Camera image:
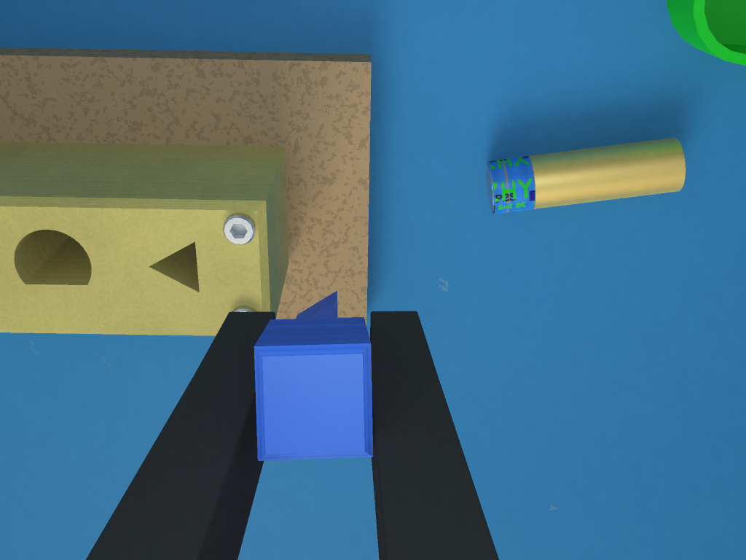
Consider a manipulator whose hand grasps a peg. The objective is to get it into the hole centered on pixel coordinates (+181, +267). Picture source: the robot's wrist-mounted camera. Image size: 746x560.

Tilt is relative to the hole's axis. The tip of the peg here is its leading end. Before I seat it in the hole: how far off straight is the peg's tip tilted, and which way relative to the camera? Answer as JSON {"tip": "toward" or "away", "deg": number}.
{"tip": "away", "deg": 20}
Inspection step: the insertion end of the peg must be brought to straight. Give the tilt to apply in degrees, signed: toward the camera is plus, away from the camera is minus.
20°
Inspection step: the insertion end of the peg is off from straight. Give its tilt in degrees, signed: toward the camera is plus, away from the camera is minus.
-20°
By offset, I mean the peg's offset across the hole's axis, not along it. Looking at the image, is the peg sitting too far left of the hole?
No
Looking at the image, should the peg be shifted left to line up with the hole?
Yes
